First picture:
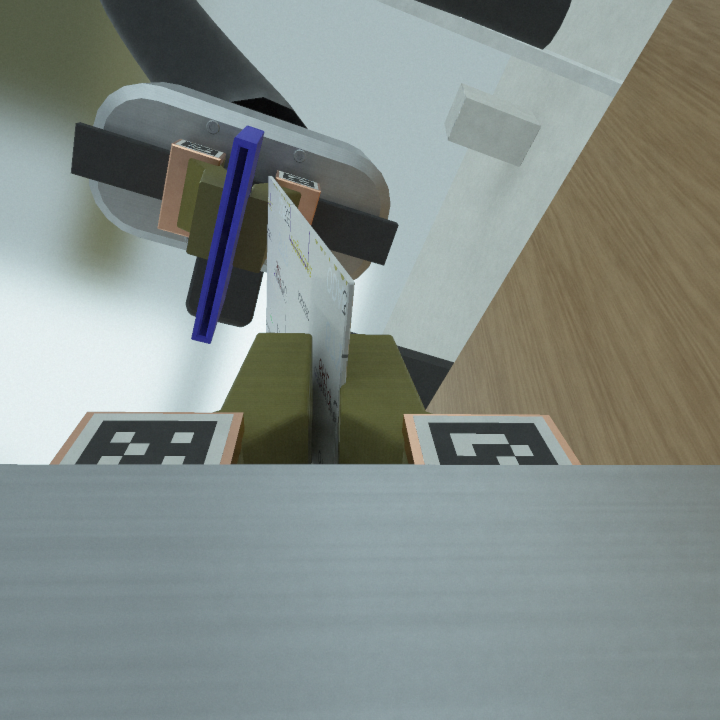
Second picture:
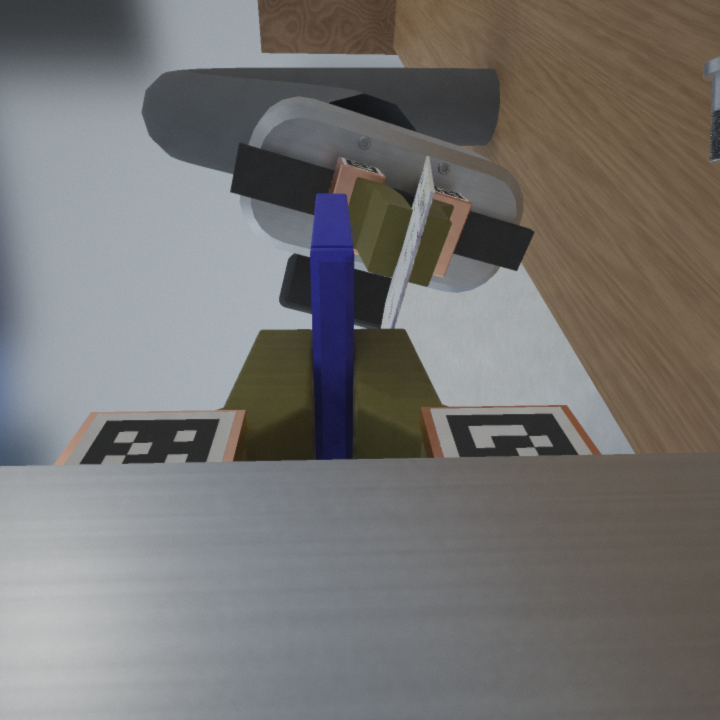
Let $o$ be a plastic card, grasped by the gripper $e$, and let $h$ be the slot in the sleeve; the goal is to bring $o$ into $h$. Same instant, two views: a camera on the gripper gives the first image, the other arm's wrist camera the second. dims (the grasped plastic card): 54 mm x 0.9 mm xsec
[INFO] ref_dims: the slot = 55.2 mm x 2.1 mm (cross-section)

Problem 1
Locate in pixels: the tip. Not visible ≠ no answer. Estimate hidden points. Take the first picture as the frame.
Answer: (268, 275)

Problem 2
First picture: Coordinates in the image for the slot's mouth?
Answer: (221, 249)

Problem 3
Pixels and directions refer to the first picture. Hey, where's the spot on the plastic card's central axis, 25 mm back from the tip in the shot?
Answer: (280, 307)

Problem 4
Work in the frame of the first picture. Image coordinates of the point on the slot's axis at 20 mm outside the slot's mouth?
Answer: (211, 272)

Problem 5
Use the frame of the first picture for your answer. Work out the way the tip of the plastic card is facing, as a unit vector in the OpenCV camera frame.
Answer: [-0.26, -0.45, 0.86]

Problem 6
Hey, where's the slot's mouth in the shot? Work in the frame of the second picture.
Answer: (333, 331)

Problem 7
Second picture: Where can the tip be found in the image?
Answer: (396, 314)

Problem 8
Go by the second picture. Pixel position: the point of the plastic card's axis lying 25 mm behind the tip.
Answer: (400, 281)

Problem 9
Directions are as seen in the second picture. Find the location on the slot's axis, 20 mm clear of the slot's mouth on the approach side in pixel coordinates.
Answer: (332, 298)

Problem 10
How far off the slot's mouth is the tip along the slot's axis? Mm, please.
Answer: 1.9 mm

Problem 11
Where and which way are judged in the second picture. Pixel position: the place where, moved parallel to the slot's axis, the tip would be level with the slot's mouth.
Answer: (397, 318)

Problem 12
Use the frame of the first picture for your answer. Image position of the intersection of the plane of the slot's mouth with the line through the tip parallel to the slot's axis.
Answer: (268, 273)

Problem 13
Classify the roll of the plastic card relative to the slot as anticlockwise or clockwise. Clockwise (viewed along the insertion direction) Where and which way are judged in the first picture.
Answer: anticlockwise

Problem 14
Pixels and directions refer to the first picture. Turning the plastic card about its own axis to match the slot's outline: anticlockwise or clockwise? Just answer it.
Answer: clockwise

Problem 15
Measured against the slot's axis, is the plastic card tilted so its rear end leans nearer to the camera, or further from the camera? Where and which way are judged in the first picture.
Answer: nearer

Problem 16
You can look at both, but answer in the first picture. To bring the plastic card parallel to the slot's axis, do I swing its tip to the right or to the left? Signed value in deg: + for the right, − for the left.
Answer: 9

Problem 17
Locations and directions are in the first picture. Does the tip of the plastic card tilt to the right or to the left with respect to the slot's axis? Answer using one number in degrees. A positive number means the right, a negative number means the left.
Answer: -9

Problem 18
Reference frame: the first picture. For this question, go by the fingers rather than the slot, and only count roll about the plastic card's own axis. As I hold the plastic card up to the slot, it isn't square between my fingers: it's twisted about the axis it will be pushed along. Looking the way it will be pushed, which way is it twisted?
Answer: Clockwise

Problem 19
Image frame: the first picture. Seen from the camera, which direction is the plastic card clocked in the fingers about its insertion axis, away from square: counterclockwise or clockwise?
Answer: clockwise

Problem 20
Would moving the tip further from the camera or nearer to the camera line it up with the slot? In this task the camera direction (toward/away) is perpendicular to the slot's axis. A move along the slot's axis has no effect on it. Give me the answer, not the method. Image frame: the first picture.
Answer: nearer

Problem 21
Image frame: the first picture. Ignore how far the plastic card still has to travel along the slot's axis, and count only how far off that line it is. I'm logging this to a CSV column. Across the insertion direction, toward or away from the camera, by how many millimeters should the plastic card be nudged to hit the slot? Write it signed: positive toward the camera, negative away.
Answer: 2.8
